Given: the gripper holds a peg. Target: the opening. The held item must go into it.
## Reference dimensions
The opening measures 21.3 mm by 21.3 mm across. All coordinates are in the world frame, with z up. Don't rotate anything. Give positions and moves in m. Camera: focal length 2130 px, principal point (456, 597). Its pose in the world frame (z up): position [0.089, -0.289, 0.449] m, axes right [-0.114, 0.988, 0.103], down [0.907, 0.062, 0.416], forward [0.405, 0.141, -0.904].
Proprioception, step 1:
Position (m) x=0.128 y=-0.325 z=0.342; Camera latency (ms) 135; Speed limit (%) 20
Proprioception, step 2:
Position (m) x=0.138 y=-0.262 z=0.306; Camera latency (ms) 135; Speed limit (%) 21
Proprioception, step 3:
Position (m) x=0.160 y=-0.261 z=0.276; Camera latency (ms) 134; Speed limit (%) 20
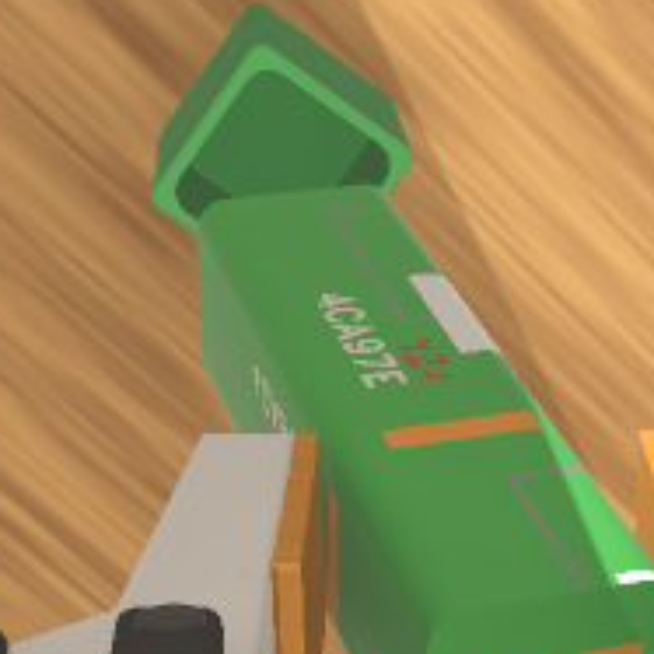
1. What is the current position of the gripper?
x=0.160 y=-0.261 z=0.276
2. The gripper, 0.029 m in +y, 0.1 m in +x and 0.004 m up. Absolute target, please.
x=0.260 y=-0.232 z=0.280
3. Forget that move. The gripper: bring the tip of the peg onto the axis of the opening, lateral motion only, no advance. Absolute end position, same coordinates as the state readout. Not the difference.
x=0.160 y=-0.261 z=0.276
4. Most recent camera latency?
134 ms
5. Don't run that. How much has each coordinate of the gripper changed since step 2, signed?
x=0.022 y=0.001 z=-0.030
